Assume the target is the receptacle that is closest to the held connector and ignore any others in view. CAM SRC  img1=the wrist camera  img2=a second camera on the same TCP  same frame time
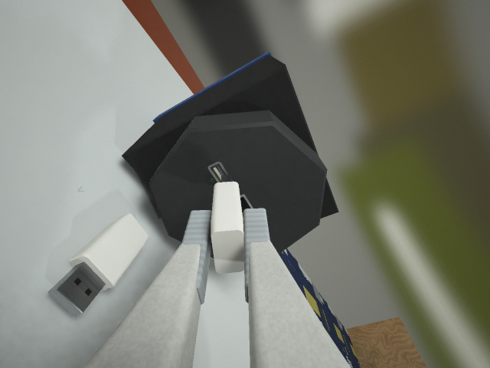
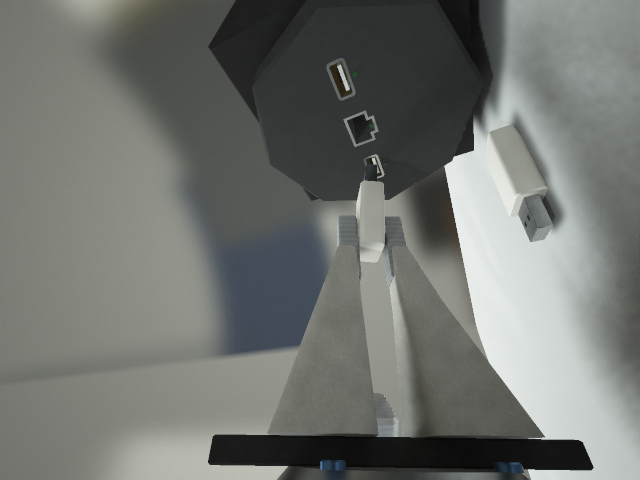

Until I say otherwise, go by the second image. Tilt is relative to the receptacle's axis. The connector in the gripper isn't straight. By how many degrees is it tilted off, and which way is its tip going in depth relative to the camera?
5°, tip toward the camera

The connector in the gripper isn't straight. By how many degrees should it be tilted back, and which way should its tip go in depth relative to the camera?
5°, tip away from the camera

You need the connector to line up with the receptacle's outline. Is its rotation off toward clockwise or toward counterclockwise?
It's off toward clockwise.

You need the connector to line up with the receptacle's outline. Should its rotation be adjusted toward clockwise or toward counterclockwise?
It should be adjusted toward counterclockwise.

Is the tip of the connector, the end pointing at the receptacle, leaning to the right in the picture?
Yes

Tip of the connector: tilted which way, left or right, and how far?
6° to the right

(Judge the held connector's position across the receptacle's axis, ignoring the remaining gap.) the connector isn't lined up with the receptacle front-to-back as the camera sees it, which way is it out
forward, toward the camera

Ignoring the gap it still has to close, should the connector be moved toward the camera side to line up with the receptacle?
No

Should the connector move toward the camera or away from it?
away

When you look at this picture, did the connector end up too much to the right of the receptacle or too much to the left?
left

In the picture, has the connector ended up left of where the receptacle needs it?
Yes

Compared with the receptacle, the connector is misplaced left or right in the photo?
Left
